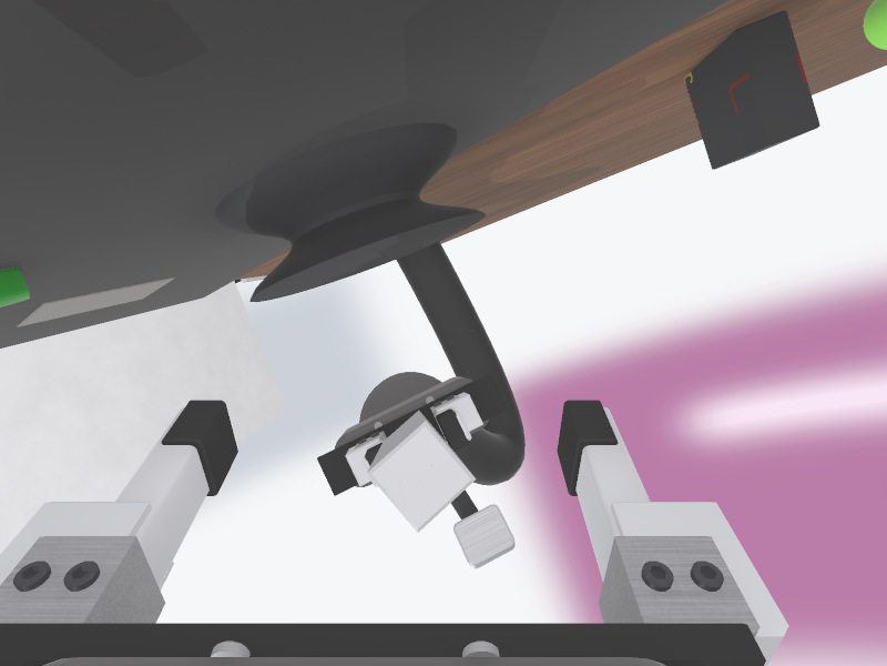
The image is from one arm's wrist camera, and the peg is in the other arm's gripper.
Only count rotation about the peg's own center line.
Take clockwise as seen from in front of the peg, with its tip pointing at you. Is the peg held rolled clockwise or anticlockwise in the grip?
anticlockwise
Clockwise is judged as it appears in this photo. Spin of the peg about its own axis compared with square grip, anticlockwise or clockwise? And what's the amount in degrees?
15° anticlockwise
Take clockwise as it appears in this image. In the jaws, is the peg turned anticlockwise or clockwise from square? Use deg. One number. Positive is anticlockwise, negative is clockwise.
15
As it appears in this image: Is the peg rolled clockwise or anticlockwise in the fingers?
anticlockwise
